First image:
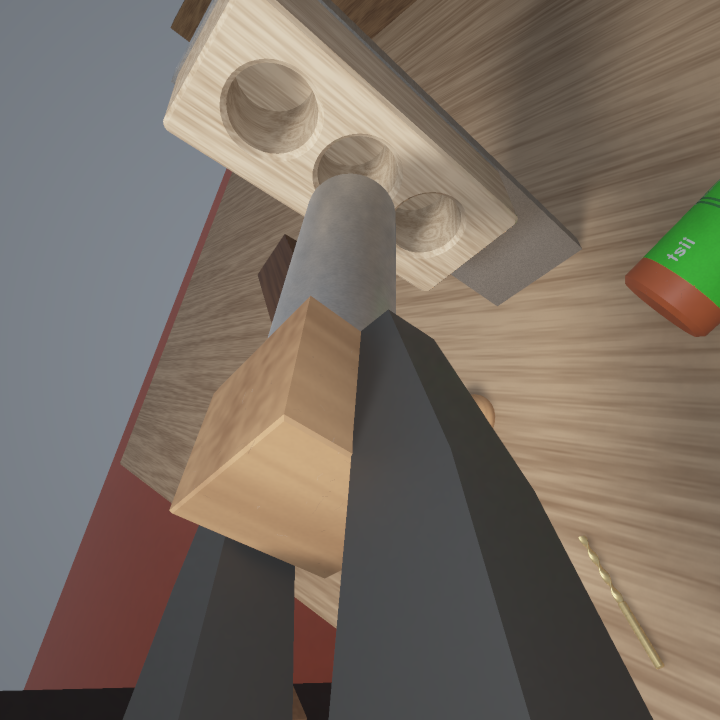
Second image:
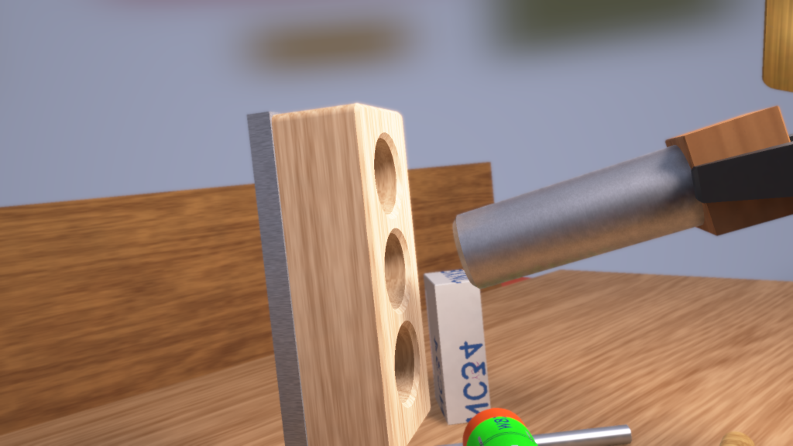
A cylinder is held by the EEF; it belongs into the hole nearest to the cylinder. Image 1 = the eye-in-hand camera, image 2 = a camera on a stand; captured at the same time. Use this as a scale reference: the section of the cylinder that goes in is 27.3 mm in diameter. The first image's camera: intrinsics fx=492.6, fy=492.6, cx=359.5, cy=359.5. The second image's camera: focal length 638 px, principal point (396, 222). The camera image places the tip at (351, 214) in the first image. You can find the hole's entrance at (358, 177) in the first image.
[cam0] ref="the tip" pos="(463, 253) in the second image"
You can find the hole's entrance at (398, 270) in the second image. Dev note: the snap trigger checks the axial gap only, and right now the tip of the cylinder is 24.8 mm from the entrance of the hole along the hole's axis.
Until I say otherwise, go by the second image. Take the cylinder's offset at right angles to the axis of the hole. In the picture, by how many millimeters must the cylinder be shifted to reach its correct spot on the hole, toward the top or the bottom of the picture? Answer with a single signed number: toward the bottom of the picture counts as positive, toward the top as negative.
+4.9 mm
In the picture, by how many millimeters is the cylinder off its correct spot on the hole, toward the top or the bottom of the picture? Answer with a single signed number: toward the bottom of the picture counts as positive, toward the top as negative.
-4.9 mm
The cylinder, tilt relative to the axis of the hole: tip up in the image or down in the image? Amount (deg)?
down, 14 deg
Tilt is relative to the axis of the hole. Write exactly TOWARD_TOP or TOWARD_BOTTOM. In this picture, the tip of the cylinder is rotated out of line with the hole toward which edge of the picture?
TOWARD_BOTTOM
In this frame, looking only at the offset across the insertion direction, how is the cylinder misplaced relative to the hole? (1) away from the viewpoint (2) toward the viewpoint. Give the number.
2
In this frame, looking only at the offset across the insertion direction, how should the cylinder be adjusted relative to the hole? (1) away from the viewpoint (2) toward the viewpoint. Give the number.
1
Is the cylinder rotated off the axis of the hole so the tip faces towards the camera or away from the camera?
towards
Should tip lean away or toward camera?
away
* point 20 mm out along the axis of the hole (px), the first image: (362, 213)
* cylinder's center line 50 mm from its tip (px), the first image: (337, 309)
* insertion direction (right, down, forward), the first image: [-0.07, -0.80, 0.60]
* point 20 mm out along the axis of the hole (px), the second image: (452, 268)
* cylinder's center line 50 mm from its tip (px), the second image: (605, 210)
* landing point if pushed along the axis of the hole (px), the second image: (397, 257)
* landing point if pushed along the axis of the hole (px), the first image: (347, 169)
